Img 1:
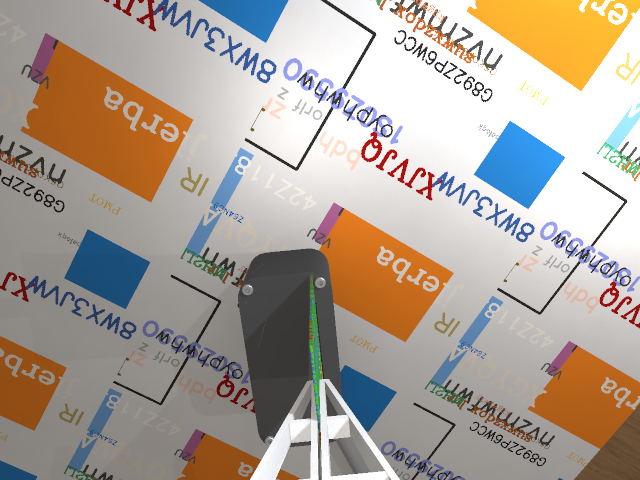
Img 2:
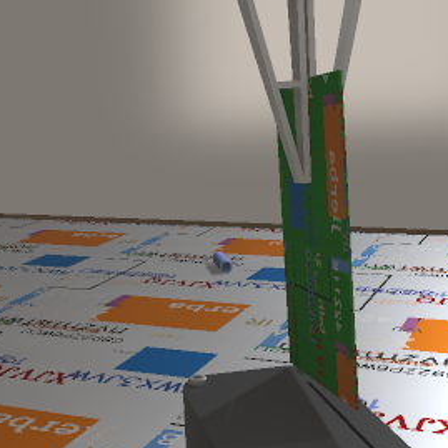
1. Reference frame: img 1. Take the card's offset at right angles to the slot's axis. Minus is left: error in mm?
-1.2 mm
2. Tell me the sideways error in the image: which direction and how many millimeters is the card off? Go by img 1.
Left, 1.2 mm
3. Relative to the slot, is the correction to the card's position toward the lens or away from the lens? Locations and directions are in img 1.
Away from the lens
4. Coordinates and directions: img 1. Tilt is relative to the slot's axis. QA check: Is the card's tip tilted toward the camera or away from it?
The tip is tilted 6° away from the camera.
